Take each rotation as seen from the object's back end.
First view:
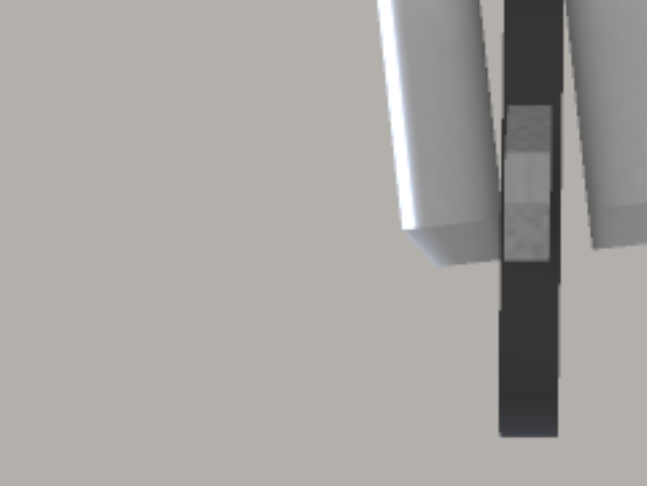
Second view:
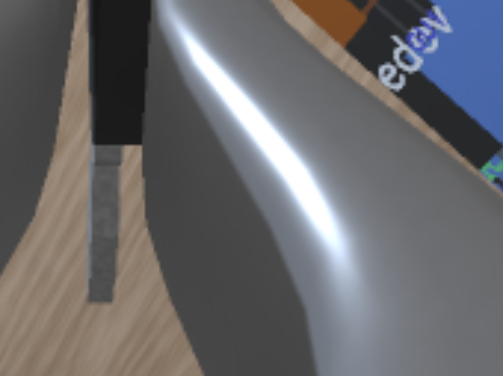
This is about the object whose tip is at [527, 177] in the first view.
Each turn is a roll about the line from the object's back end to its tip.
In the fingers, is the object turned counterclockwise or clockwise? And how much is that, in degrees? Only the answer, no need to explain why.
Counterclockwise, 7°

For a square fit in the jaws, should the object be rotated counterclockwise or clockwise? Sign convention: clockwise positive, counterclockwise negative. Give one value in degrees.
7
